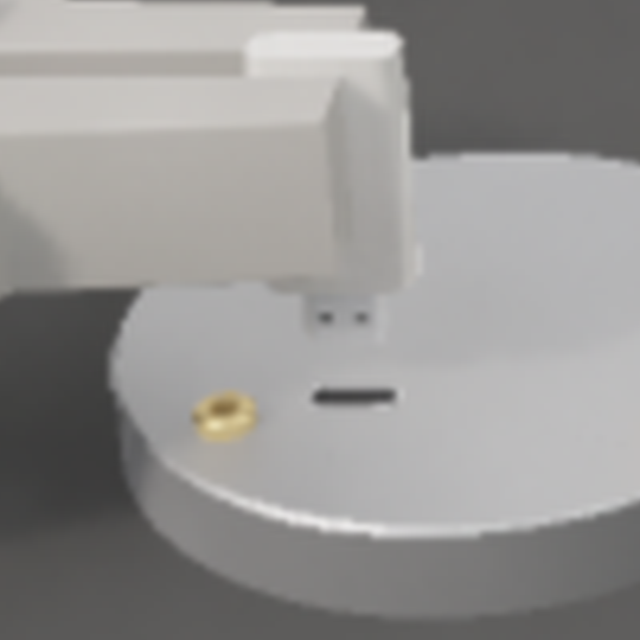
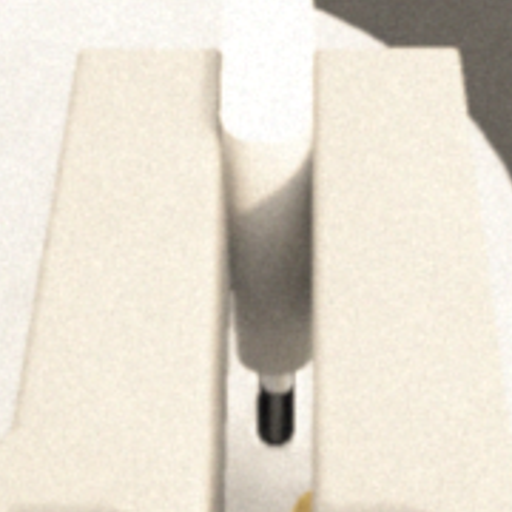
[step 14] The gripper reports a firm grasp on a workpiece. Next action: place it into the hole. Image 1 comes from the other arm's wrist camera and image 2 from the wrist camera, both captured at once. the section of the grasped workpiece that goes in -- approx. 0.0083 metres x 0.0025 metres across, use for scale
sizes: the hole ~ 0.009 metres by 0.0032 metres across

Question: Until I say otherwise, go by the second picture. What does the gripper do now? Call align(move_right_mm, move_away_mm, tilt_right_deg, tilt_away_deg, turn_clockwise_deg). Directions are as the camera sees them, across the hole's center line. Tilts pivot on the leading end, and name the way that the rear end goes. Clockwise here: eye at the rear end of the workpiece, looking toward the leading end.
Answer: align(-0.3, 0.0, 0, 0, 0)
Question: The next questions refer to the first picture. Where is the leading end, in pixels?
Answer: (348, 339)
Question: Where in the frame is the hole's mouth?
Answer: (353, 396)
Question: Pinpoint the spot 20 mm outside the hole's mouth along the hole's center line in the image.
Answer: (338, 226)
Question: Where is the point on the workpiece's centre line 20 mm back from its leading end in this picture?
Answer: (333, 164)
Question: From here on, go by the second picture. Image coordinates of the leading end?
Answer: (277, 350)
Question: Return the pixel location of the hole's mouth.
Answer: (276, 400)
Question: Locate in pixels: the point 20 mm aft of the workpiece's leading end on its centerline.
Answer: (271, 185)
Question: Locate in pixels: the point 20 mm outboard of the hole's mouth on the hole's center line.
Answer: (270, 249)
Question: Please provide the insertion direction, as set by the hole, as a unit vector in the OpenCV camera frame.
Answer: [0.00, 0.52, 0.86]
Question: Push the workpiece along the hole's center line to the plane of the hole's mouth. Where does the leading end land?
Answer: (279, 400)
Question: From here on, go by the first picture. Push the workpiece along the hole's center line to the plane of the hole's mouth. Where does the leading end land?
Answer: (353, 398)
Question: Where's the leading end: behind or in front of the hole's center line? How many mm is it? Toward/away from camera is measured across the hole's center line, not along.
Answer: 0.3 mm in front
